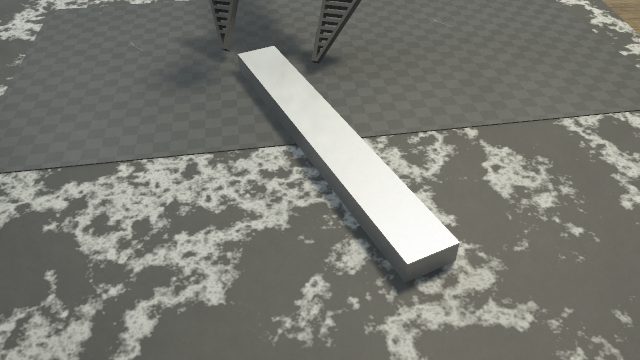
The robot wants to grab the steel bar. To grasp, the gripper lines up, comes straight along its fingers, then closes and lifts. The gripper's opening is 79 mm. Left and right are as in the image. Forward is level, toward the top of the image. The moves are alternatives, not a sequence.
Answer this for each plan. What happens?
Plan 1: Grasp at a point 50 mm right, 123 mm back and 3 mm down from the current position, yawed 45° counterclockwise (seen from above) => It's held firmly, and lifts cleanly.
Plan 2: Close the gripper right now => It slips out as the fingers close.
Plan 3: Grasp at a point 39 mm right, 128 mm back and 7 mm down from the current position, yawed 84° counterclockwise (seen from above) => A finger hits the steel bar on the way in.
